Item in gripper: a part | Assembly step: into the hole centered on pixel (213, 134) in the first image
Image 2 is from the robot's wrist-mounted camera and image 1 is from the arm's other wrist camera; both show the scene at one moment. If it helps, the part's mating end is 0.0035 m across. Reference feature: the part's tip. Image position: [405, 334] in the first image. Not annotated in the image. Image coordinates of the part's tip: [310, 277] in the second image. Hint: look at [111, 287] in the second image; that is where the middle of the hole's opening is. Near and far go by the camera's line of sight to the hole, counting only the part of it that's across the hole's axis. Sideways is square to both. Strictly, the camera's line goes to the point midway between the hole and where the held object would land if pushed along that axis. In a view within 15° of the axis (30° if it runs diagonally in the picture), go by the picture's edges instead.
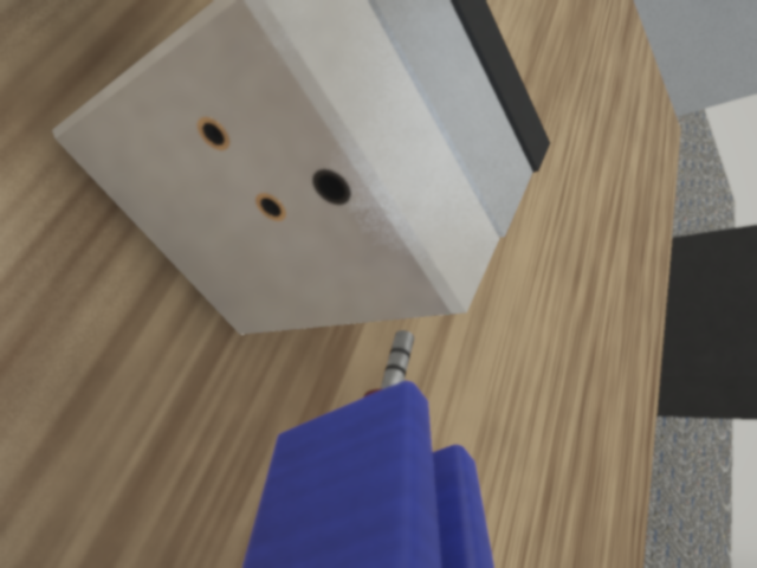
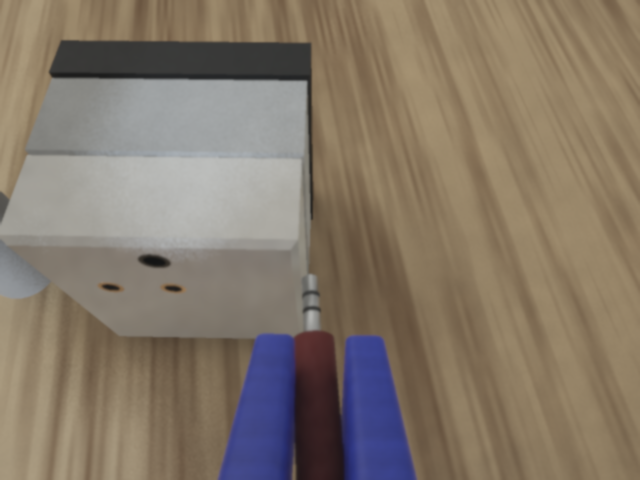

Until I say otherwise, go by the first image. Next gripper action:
Tilt the part's tail end 8.3 deg left and 7.3 deg away from the camera, pivoting on its leading end. Shift the part 42.9 mm left and 12.4 mm toward the camera. Then push it straight in.
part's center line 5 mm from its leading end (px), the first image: [399, 357]
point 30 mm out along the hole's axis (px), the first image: [62, 273]
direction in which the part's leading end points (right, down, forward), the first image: [0.24, -0.71, 0.66]
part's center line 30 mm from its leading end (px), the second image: [318, 428]
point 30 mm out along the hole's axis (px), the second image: [76, 433]
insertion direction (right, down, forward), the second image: [0.02, -0.88, 0.47]
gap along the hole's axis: 0.4 mm
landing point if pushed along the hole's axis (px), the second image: [310, 275]
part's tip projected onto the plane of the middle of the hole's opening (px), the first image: [406, 332]
